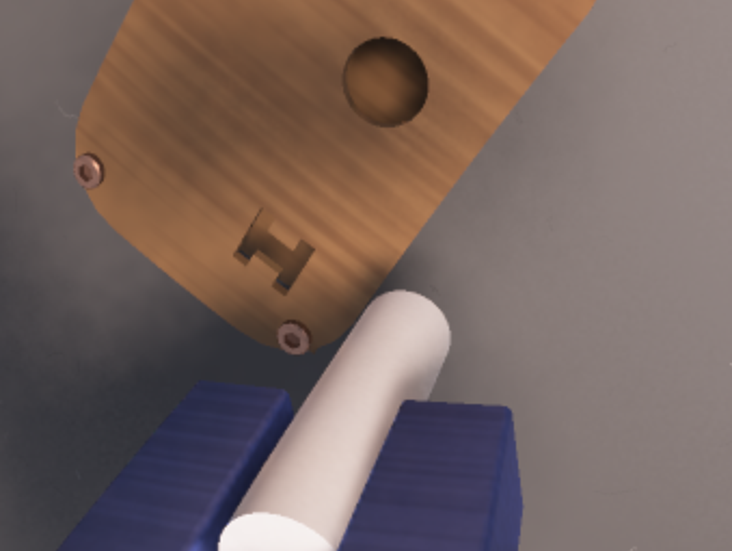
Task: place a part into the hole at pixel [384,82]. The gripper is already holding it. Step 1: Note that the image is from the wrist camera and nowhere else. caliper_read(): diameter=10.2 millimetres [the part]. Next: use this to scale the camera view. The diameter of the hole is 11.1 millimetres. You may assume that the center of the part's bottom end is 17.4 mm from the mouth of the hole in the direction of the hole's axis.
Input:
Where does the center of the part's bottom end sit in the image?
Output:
x=405, y=333
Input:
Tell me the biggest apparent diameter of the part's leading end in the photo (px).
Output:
92 px
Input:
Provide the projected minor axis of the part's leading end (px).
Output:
79 px
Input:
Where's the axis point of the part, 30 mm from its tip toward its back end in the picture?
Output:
x=323, y=489
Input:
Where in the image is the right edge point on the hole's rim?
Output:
x=428, y=81
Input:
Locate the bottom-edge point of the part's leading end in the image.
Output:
x=411, y=374
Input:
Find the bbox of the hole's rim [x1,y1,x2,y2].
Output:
[342, 37, 428, 127]
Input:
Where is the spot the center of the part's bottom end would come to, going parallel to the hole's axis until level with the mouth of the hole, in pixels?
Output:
x=441, y=268
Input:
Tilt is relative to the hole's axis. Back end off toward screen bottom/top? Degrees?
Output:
Toward screen top, 3°
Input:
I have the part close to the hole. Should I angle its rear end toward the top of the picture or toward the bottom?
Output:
Bottom
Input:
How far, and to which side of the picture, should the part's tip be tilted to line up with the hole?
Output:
2° to the right
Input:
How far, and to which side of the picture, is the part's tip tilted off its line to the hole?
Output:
2° to the left
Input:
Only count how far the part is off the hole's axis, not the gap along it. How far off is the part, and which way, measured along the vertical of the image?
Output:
24.1 mm toward the bottom
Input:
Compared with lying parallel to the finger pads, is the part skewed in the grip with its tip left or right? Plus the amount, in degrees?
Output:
Left, 3°
